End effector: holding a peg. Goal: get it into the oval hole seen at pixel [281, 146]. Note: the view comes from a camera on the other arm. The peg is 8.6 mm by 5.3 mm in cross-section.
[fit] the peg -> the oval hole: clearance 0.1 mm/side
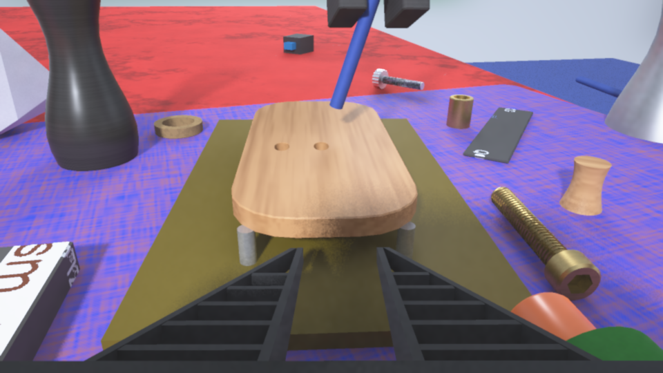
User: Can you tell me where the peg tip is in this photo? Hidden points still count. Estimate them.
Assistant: (336, 106)
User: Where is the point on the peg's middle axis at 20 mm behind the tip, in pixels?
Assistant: (353, 56)
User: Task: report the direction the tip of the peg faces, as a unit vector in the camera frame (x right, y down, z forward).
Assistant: [-0.32, 0.87, 0.38]
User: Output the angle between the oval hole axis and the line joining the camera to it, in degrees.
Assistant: 70
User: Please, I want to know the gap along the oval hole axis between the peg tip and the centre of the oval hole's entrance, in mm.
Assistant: 11.9
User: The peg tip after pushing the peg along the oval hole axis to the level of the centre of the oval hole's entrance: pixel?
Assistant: (335, 135)
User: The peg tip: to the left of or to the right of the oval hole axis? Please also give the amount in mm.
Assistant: 20.7 mm right
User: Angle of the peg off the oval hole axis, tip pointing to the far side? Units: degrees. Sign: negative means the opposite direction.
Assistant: -1
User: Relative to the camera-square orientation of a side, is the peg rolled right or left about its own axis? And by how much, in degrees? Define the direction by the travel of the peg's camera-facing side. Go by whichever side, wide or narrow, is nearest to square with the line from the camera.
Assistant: 5° left
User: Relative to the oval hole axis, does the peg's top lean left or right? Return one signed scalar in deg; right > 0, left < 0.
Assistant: 18
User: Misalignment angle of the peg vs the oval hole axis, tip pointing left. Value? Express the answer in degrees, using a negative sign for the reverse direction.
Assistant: 18
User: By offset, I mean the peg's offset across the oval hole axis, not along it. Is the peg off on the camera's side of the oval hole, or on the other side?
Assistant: the other side
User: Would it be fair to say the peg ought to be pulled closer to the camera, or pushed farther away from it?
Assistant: pulled
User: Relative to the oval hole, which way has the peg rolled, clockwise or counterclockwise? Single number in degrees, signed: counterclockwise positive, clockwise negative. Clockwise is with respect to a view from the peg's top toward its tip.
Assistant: -14
